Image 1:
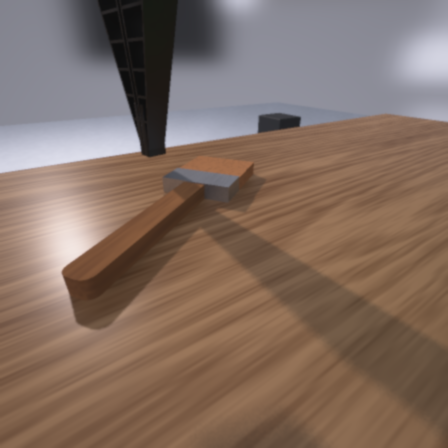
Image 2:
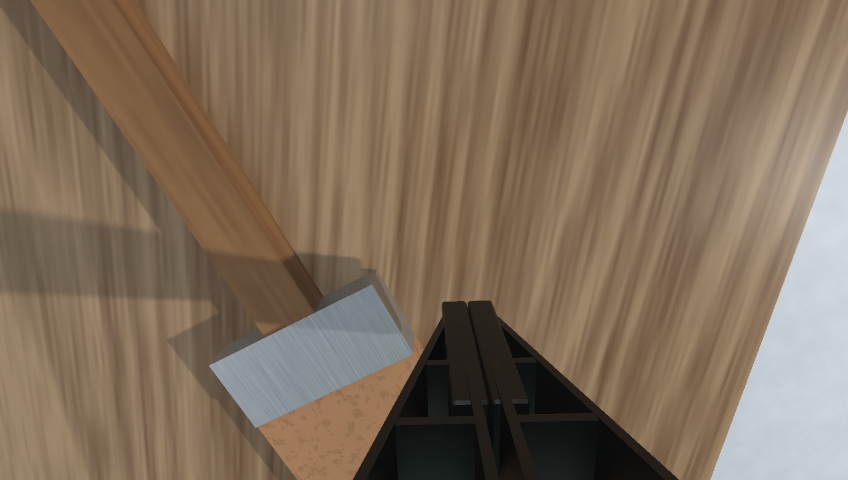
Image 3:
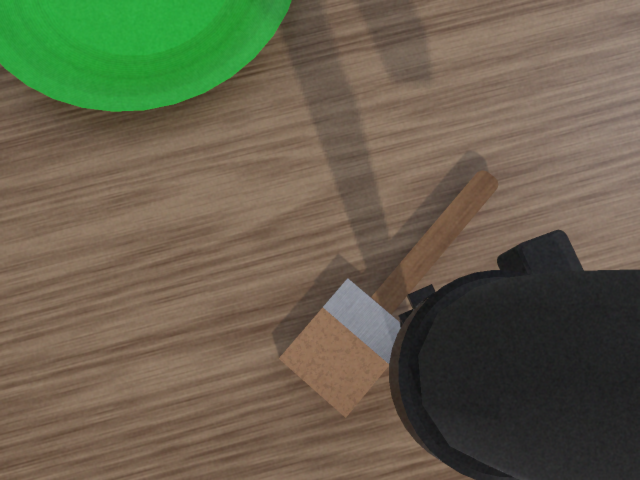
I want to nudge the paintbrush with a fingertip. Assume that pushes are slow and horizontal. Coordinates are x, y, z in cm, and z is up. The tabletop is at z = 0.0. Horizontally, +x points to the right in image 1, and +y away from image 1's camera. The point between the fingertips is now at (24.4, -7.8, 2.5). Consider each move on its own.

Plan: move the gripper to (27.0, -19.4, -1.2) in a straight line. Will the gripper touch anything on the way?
Yes.

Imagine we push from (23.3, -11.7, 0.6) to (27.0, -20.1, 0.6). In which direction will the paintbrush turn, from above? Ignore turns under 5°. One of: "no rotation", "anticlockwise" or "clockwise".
anticlockwise

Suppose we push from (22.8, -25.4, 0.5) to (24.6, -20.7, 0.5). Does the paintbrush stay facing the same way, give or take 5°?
Yes.

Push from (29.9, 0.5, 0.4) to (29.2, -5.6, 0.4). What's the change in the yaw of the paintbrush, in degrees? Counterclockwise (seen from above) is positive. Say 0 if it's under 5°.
0

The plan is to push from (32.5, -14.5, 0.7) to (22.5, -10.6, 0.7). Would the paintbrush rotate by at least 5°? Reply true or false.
true

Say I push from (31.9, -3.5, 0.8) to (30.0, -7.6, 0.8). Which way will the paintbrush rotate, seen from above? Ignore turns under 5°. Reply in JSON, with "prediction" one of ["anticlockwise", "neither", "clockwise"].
{"prediction": "neither"}

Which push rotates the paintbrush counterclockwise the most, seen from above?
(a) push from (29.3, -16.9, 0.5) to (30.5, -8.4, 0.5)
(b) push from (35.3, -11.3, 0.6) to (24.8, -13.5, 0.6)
(a)
